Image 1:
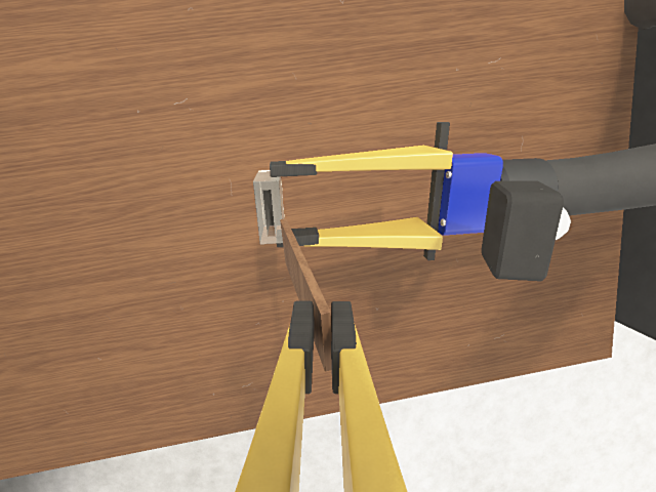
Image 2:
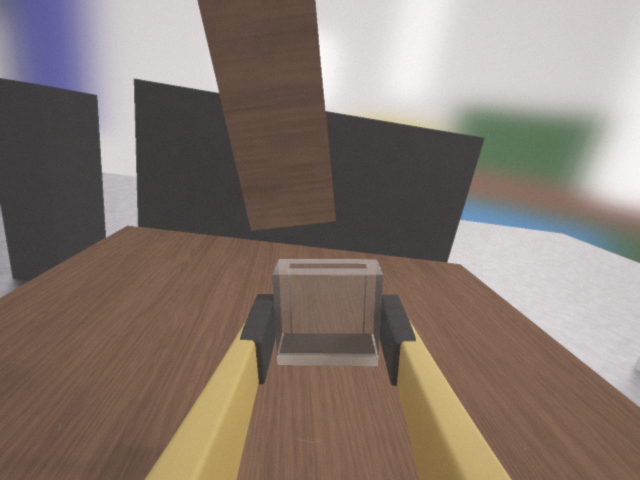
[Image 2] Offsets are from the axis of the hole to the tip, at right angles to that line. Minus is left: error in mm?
-12.1 mm
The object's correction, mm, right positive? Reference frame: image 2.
12.1 mm
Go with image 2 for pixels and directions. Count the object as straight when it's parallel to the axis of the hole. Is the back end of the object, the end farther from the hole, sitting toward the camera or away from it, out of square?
Toward the camera
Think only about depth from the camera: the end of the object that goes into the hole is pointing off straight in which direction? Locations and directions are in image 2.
Away from the camera
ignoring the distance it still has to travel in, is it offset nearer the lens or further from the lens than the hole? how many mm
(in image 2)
nearer the lens, 9.2 mm
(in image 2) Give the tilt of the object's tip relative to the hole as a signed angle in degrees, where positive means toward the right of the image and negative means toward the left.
+6.0°
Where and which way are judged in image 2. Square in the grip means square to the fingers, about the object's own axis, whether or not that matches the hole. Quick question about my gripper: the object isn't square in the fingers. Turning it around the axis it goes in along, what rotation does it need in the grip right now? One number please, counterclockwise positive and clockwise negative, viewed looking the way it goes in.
-3.5°
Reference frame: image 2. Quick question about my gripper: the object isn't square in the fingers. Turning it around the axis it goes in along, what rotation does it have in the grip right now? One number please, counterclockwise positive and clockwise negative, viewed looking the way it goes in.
3.5°
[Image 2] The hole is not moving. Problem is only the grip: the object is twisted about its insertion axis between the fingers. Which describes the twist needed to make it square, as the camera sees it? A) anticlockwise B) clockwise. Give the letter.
B
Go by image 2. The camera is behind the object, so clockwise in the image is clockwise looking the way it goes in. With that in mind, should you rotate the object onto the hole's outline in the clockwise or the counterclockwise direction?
Rotate it in the clockwise direction.
